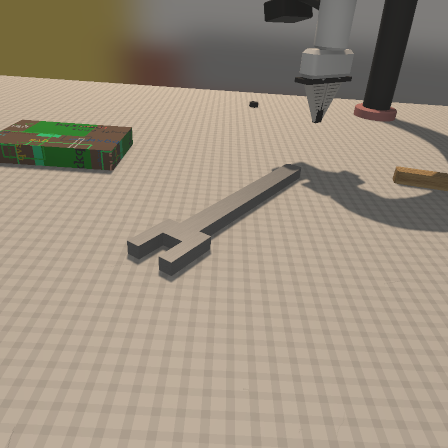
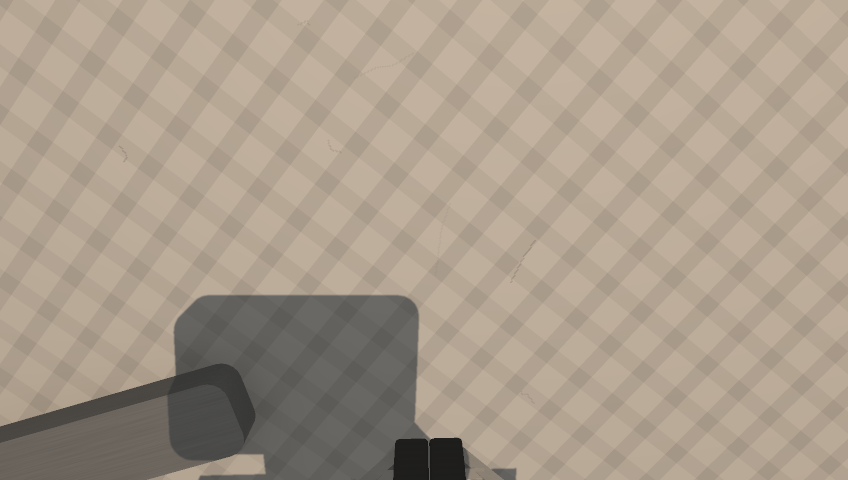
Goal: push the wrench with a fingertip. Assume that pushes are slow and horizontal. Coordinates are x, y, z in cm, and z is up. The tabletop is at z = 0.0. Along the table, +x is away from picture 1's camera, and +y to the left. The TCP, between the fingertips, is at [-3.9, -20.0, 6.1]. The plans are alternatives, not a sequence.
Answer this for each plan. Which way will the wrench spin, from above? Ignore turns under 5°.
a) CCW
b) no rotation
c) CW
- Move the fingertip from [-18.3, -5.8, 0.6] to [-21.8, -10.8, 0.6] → c
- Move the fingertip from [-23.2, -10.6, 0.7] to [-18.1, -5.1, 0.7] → c
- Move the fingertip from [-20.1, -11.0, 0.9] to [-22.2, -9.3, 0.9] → b
